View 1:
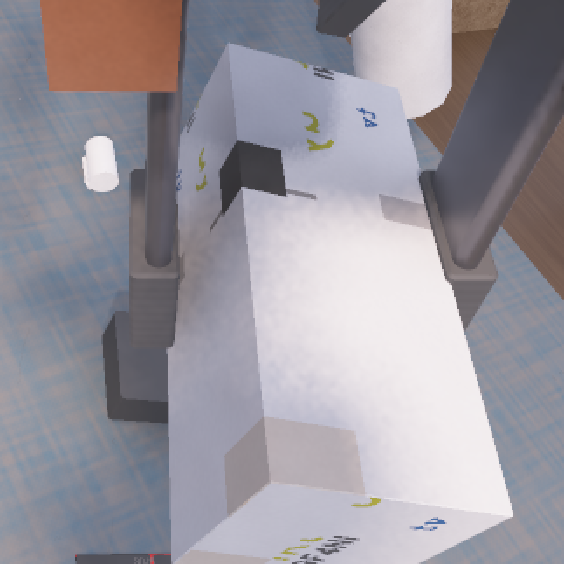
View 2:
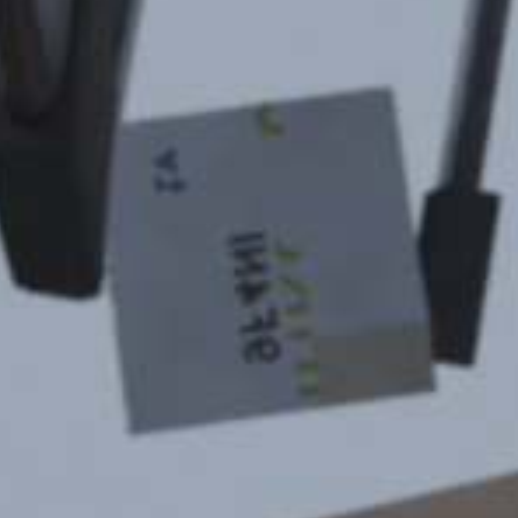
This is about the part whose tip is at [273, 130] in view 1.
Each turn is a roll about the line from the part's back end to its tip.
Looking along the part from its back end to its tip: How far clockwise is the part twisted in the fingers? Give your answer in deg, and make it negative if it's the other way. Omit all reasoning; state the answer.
17.7

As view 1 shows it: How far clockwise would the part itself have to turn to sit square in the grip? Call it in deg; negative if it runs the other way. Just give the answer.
-17.7

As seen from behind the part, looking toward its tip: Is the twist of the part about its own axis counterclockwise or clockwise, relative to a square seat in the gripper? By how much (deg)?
17.7 degrees clockwise

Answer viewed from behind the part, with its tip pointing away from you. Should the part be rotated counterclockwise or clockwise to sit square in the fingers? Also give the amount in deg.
17.7 degrees counterclockwise
